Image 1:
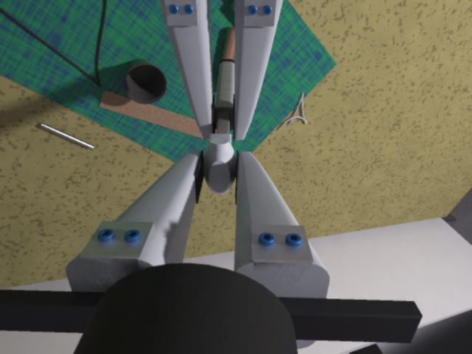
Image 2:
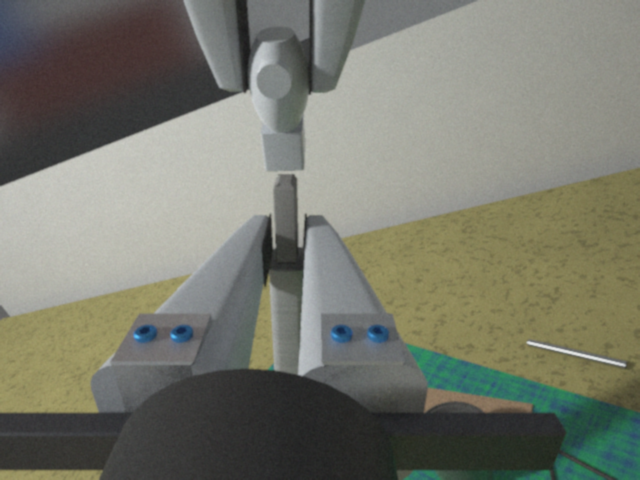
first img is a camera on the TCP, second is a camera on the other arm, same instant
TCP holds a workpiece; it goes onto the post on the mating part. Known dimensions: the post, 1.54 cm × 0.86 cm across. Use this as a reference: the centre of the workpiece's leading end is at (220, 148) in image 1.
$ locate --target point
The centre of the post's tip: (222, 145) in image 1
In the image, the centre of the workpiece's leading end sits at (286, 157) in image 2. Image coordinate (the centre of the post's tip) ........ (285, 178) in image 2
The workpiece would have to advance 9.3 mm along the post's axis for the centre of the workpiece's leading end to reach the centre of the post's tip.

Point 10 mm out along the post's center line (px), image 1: (221, 153)
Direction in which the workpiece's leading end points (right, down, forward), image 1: [-0.02, -0.45, 0.89]
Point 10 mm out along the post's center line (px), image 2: (284, 152)
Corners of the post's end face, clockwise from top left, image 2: (278, 173), (294, 173), (293, 183), (275, 183)
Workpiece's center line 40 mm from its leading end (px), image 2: (276, 41)
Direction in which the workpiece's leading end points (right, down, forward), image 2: [0.03, 0.77, 0.63]
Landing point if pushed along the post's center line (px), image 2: (287, 181)
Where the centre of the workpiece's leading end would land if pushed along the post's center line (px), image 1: (221, 140)
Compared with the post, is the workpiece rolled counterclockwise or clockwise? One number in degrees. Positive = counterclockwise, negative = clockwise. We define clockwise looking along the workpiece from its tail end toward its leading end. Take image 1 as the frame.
0
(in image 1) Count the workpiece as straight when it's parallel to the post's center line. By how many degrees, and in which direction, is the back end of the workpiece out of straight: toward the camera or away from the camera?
14°, toward the camera
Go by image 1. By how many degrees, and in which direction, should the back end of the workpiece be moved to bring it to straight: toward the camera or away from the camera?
14°, away from the camera
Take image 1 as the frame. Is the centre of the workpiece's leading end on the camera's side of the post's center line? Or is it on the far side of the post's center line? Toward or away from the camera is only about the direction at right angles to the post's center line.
Camera's side
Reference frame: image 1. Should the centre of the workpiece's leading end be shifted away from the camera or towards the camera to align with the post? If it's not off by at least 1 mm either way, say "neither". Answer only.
Away
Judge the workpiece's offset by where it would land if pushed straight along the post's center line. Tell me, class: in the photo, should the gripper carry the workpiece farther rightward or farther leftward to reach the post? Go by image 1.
It should carry it farther rightward.
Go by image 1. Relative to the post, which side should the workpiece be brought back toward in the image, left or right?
Right
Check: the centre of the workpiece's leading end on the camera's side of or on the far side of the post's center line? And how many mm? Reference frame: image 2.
Camera's side, 4 mm
